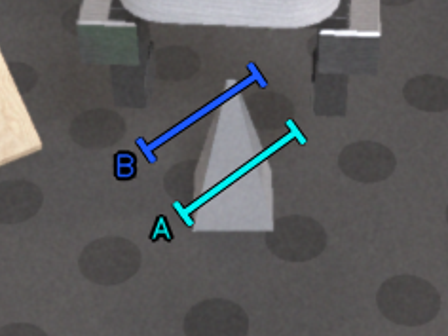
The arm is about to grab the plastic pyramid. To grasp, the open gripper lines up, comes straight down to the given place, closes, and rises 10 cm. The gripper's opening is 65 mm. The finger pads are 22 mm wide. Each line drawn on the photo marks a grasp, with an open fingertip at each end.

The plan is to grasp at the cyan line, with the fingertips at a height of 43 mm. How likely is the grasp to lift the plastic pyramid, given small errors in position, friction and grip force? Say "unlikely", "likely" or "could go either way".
unlikely
